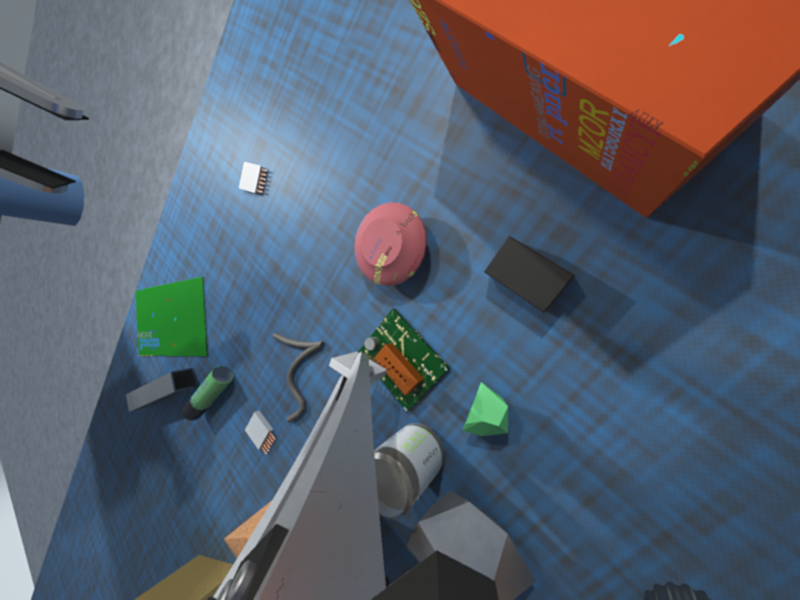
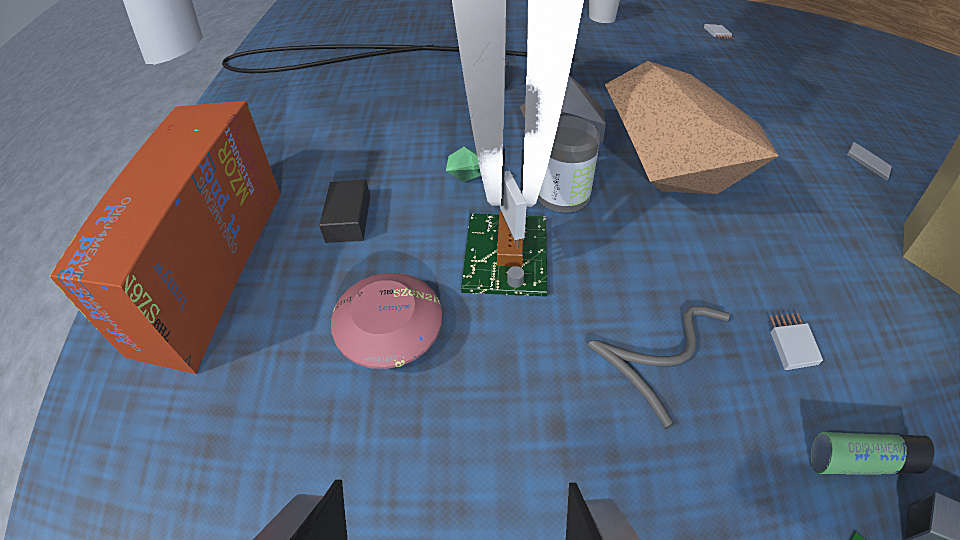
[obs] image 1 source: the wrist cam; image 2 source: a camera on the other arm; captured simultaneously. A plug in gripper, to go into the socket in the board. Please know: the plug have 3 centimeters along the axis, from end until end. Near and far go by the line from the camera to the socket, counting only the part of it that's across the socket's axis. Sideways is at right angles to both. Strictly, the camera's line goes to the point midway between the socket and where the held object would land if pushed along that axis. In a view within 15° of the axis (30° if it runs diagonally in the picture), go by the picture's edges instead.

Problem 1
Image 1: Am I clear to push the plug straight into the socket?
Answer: No. Twist the plug 20° clockwise, as seen from its rear end. Move the plug 8.1 mm toward the bottom of the picture and 4.0 mm nearer to the camera. Then slide it straight in.

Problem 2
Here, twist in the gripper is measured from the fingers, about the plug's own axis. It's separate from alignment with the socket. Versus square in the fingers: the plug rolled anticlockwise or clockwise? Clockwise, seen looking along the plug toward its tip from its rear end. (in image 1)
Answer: Anticlockwise

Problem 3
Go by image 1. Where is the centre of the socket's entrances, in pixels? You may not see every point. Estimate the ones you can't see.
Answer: x=394, y=369

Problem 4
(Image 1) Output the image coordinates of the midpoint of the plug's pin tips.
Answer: x=377, y=361

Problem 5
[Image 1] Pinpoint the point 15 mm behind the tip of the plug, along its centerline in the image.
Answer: x=362, y=366

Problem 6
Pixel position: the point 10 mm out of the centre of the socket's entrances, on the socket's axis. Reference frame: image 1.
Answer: x=386, y=373

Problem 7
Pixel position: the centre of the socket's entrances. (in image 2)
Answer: x=510, y=232

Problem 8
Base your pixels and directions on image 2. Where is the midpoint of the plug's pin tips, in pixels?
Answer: x=511, y=234

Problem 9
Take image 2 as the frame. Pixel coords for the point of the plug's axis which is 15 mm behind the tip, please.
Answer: x=512, y=211

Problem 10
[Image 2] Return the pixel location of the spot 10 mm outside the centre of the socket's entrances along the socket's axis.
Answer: x=511, y=217

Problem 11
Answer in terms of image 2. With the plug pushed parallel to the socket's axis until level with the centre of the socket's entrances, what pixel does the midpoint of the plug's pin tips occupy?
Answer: x=510, y=245

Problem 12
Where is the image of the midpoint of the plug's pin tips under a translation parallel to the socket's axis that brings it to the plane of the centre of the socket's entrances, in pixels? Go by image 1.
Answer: x=385, y=359
